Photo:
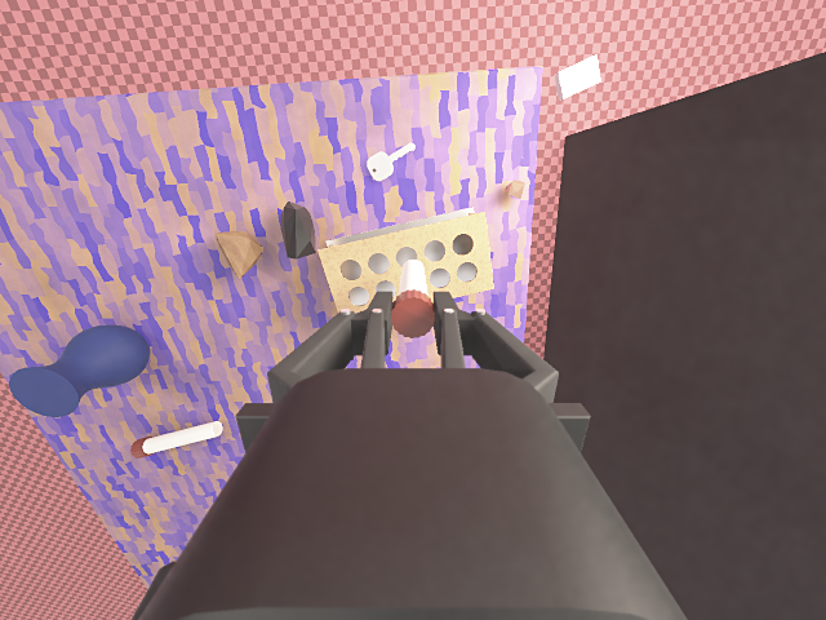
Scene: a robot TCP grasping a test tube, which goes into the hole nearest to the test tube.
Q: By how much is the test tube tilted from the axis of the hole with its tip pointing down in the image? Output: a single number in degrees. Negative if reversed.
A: 0

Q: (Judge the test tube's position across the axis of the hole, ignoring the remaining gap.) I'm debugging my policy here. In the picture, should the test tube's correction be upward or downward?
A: Upward

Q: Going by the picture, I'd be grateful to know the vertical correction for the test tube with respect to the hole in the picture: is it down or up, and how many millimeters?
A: Up, 6 mm

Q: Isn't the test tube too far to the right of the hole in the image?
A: Yes

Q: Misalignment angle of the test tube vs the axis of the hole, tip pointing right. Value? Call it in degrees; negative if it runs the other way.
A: 4
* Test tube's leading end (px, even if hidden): x=413, y=270
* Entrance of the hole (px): x=406, y=257
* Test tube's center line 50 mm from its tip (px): x=413, y=286
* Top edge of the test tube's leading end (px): x=413, y=260
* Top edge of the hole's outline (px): x=406, y=246
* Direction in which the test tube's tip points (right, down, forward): [0.00, -0.36, 0.93]

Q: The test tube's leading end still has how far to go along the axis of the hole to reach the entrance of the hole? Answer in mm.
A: Hard to tell when looking along the axis: probably 4 to 36 mm. A side view would settle it.
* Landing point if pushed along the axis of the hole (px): x=411, y=263
